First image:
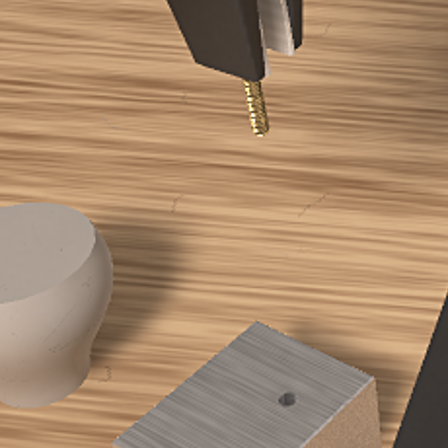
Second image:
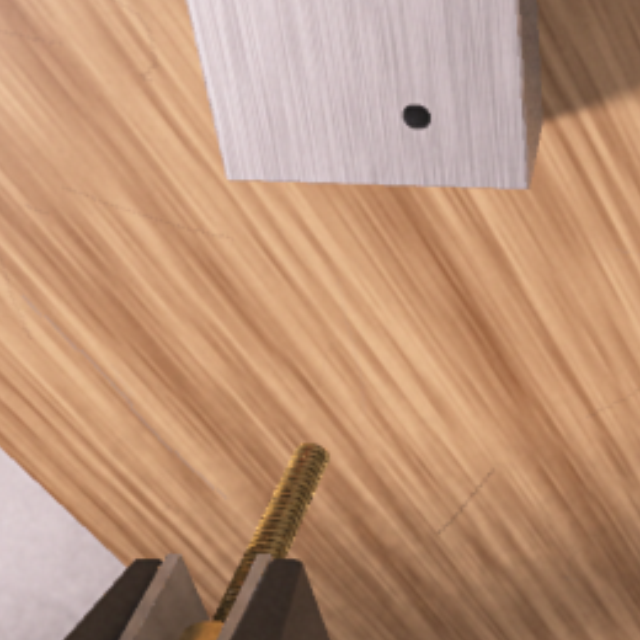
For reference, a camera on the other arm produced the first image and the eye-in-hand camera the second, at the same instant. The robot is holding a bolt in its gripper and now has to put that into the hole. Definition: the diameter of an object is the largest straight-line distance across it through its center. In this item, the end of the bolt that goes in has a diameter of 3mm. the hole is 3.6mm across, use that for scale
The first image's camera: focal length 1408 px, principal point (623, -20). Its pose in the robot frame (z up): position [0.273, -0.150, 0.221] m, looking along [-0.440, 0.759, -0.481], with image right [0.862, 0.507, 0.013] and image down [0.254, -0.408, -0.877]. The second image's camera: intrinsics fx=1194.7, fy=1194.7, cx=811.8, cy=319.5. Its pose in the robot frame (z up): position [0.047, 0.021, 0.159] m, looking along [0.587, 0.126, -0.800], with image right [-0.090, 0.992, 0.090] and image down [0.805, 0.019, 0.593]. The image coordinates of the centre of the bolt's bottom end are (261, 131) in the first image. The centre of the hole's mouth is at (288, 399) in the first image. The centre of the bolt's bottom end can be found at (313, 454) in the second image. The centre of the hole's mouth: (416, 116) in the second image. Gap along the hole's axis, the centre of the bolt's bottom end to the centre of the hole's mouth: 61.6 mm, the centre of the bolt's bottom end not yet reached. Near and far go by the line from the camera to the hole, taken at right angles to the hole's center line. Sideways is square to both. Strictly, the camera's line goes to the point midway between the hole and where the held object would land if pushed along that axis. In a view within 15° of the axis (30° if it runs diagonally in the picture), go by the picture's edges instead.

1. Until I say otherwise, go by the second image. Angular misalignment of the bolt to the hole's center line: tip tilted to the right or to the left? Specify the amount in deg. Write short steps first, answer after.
Tip at (313, 454)
10 mm back along its center line: (271, 542)
If it were straight, that would be at (281, 541)
The difference has a component of 9.5 px to the left
At about 13.62 px/mm, that's 9.5 / 13.62 = 0.7 mm
Its tail end leans asin(0.7 / 10) = 4° that way, so its tip points to the right
Answer: right, 4°
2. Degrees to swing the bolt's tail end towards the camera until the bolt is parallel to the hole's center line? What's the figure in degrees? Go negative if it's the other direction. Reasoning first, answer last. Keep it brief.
Tip at (313, 454)
10 mm back along its center line: (271, 542)
If it were straight, that would be at (281, 541)
The difference has a component of 3.5 px further from the camera
At about 8.78 px/mm, that's 3.5 / 8.78 = 0.4 mm
Its tail end leans asin(0.4 / 10) = 2° that way, so its tip points nearer to the camera
Answer: 2
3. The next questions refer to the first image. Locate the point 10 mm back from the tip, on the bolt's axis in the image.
(252, 84)
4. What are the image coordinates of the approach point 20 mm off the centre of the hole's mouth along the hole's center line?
(277, 320)
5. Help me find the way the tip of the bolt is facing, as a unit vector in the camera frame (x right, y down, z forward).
[0.02, 0.84, 0.54]
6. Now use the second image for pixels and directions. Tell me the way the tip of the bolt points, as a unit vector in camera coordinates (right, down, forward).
[-0.01, -0.60, 0.80]
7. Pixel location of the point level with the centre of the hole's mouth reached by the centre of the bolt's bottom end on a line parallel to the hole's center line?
(432, 121)
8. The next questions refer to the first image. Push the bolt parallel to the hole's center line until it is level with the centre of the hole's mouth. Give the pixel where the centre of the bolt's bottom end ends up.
(296, 394)
